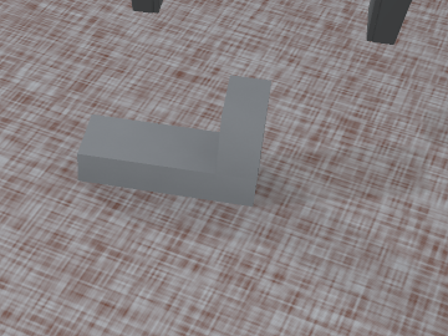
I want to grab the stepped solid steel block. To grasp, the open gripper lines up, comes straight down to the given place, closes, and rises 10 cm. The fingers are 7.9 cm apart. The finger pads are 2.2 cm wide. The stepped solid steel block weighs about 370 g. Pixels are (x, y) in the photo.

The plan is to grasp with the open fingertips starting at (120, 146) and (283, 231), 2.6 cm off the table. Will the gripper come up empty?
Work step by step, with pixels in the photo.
Way in: clear.
Between the pads: nothing. They close 0.9 cm to the side of it.
Answer: Yes
